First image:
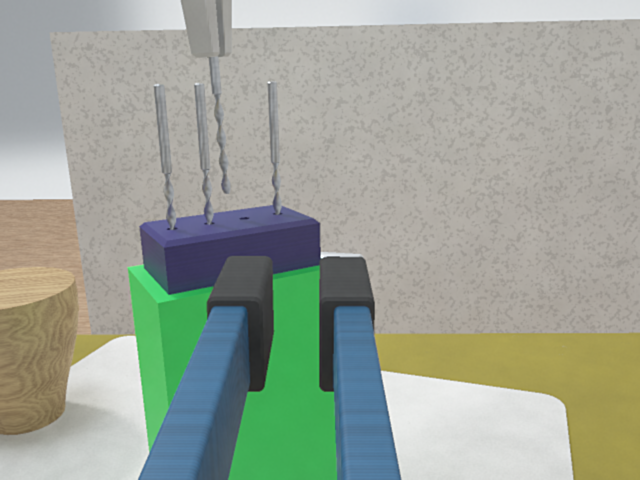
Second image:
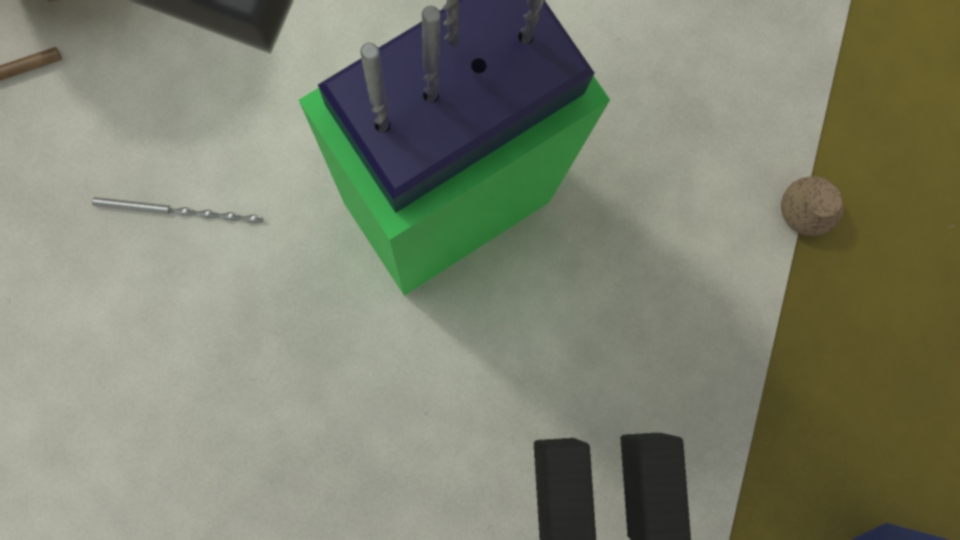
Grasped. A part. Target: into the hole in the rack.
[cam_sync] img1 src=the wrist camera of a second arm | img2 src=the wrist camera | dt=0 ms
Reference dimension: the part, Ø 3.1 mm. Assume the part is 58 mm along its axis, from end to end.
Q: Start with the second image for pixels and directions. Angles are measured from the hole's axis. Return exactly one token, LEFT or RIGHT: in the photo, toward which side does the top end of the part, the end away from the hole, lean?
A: LEFT
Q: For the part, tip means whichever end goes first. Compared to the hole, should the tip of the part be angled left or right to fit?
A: Left.
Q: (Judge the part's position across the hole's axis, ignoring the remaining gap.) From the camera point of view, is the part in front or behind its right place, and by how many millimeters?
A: Behind, 1.5 mm
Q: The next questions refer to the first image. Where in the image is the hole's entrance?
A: [244, 218]
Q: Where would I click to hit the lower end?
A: [226, 193]
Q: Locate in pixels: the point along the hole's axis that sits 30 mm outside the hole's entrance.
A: [239, 127]
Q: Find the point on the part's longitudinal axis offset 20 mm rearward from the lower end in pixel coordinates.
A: [220, 132]
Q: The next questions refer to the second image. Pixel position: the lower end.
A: [451, 42]
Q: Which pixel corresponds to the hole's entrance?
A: [478, 65]
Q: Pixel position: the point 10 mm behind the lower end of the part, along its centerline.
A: [451, 23]
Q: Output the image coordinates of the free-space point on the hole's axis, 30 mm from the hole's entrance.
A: [486, 9]
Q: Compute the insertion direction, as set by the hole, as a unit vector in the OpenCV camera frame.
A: [-0.04, 0.14, 0.99]
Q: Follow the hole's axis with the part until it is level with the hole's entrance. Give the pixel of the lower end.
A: [450, 56]
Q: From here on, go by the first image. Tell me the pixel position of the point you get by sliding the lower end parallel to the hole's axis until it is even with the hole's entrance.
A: [228, 217]
